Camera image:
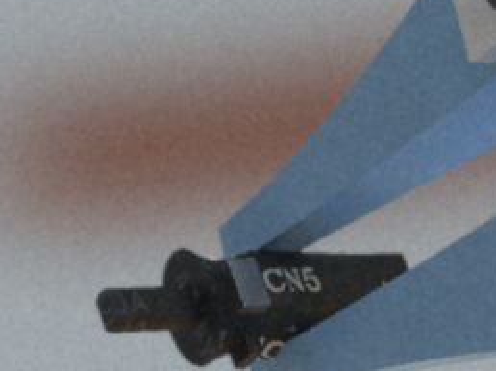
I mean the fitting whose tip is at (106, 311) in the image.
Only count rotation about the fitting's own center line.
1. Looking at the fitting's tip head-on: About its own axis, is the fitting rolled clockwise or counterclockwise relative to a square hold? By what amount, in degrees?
counterclockwise, 11°

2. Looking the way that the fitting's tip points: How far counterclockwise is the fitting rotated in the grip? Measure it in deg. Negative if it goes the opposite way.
-11

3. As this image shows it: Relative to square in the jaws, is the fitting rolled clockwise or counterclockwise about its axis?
counterclockwise
